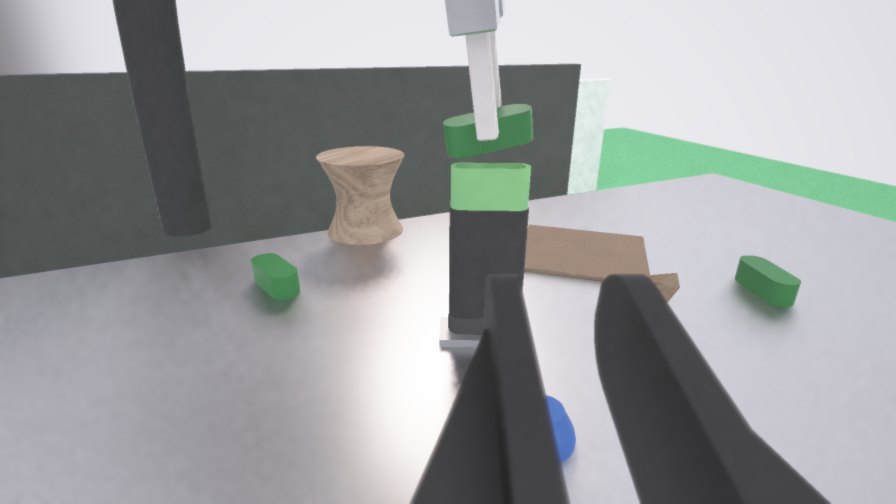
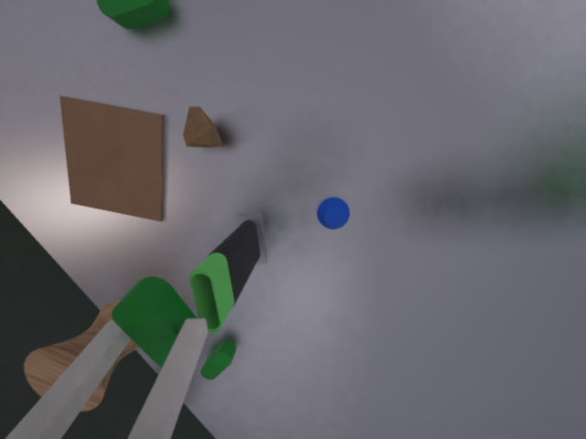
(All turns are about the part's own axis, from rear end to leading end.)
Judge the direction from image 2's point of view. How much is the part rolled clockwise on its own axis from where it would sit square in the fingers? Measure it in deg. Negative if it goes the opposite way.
-24
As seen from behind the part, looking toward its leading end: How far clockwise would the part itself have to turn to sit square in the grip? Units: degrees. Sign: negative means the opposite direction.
24
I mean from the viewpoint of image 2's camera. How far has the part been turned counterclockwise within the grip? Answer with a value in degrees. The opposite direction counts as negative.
24
